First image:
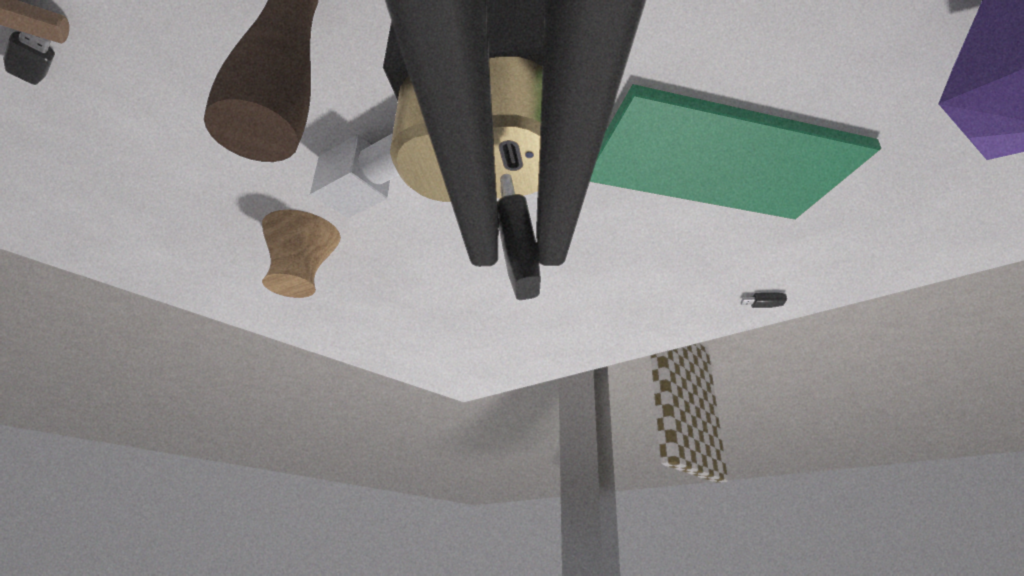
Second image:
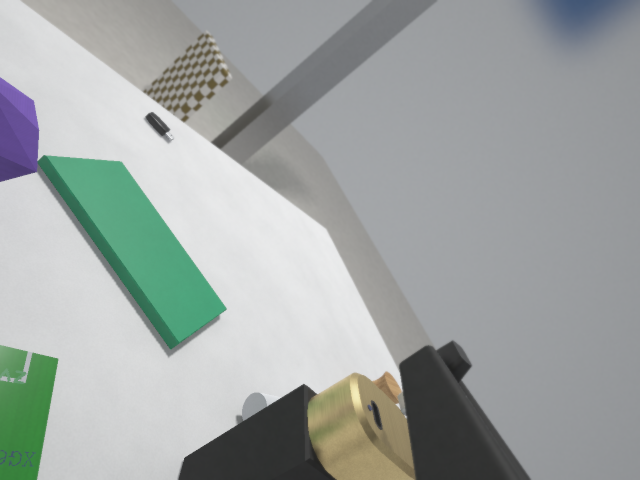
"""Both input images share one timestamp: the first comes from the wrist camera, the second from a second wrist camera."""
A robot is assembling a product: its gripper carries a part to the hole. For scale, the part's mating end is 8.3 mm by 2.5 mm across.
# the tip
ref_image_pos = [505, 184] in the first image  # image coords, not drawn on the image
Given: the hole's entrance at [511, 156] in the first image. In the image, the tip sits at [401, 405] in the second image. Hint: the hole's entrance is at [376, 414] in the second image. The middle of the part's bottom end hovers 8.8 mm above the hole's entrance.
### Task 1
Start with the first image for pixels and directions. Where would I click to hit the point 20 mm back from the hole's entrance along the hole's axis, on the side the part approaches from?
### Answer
[509, 228]
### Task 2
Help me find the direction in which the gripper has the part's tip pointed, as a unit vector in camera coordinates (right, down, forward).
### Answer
[-0.17, -0.88, 0.44]
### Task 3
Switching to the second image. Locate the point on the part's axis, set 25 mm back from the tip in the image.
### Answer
[459, 354]
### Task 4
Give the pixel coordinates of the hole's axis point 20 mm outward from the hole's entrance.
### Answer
[429, 385]
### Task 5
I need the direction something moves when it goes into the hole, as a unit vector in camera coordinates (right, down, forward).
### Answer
[-0.78, 0.57, 0.24]
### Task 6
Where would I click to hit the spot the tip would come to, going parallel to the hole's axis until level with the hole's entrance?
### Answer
[378, 418]
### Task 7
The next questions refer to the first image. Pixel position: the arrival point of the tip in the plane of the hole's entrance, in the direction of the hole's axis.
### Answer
[506, 153]
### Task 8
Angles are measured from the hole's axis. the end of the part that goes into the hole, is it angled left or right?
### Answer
left
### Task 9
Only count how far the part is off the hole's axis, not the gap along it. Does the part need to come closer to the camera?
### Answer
No.
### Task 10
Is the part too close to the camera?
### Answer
Yes.
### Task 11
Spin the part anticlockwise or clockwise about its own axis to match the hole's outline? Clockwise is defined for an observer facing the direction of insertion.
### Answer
anticlockwise
